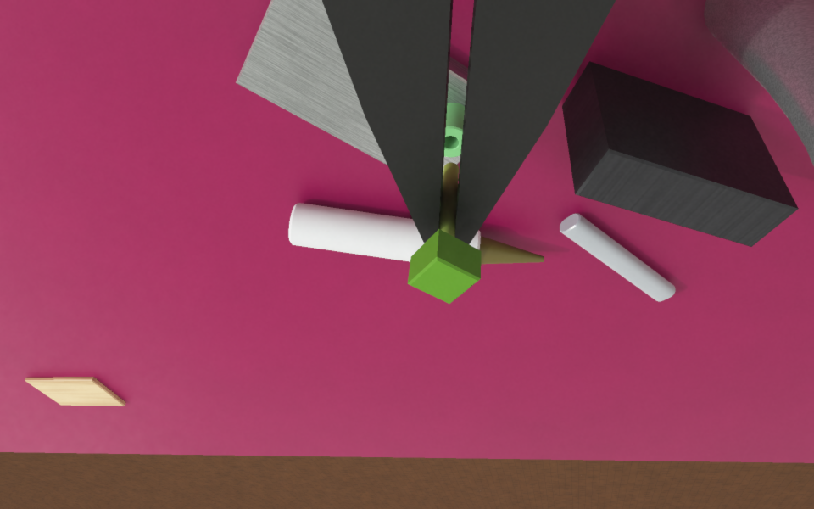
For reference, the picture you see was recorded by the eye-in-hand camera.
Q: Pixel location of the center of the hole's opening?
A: (450, 143)

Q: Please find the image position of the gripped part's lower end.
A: (451, 168)

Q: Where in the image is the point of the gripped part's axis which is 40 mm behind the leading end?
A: (443, 282)

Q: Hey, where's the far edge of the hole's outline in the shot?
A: (450, 149)

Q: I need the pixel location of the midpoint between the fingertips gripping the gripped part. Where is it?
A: (447, 220)

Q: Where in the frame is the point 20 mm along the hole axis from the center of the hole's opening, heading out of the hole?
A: (447, 191)

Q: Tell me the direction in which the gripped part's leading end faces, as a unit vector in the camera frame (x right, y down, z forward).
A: [0.10, -0.74, 0.67]

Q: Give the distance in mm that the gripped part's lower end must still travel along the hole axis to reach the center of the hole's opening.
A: 11 mm

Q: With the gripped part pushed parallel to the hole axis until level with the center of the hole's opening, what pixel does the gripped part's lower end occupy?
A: (453, 142)

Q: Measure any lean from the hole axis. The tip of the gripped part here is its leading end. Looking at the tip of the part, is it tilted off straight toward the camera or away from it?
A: Away

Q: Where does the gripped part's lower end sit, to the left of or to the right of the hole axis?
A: Right
